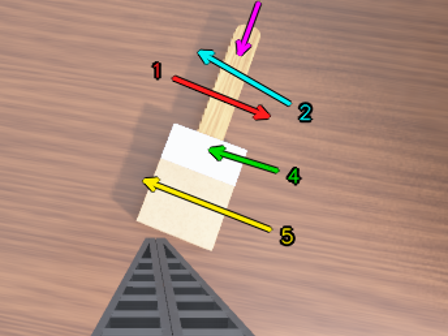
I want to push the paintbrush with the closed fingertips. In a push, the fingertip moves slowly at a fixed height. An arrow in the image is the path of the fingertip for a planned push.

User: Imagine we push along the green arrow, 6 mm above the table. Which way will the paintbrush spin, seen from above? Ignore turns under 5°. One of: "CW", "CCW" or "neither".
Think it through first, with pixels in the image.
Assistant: The push goes from (276, 170) to (211, 150).
In the image, it goes mostly left.
The center of mass is at (204, 148).
The push's line passes through the center of mass.
Pushing left, through the center of mass, slides it with almost no turn.
Answer: neither
